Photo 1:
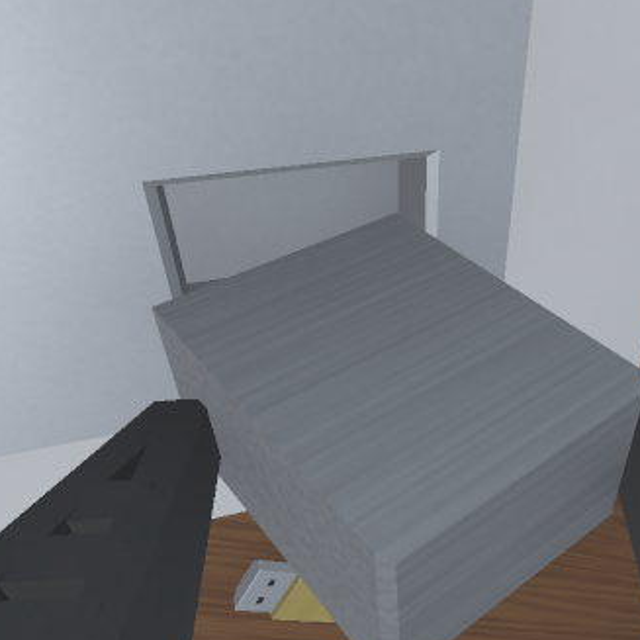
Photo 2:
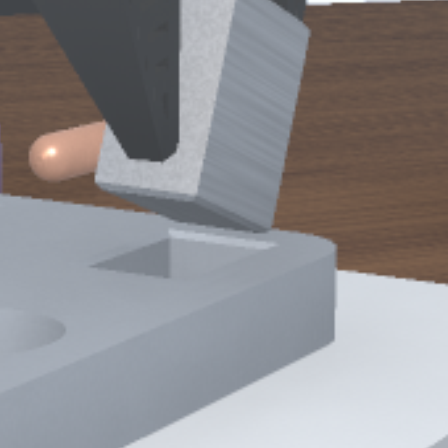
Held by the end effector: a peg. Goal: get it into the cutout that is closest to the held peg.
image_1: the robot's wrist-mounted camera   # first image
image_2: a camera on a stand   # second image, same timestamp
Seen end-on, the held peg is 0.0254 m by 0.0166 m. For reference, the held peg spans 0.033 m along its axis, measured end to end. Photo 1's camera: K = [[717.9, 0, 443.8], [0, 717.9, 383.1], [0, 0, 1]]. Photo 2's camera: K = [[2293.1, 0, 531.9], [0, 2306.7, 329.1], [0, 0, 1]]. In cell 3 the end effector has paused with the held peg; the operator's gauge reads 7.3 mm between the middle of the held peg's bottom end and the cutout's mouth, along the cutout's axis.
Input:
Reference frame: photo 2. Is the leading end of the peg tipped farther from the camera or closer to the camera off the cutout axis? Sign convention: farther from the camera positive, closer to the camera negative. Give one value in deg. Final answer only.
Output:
-19
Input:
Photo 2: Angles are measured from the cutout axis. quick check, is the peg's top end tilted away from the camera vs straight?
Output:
yes
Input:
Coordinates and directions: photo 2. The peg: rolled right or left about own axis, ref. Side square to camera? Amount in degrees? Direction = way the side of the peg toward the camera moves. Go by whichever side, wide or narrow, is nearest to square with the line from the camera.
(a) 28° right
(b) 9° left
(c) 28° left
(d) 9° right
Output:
c
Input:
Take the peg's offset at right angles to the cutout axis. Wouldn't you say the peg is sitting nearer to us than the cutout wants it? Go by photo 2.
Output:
Yes
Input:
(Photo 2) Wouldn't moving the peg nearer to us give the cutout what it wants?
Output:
No
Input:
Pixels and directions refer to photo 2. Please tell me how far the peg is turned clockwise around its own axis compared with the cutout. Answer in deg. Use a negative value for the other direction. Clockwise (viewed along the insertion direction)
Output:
-1
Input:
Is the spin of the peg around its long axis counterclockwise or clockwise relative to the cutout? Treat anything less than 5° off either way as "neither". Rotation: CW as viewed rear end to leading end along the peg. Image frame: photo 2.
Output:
neither
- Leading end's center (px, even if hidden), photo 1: (291, 323)
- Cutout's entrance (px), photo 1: (308, 254)
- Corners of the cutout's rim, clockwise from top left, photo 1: (155, 190), (429, 160), (426, 304), (193, 342)
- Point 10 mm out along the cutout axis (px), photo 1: (327, 307)
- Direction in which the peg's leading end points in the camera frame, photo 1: [-0.65, -0.52, 0.56]
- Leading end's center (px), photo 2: (183, 212)
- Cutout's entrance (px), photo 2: (176, 253)
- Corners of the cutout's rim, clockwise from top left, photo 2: (77, 263), (170, 230), (270, 244), (183, 278)
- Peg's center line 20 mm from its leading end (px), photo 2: (210, 80)
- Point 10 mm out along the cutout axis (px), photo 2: (176, 187)
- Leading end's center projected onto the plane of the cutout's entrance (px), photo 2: (183, 260)
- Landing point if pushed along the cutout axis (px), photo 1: (280, 284)
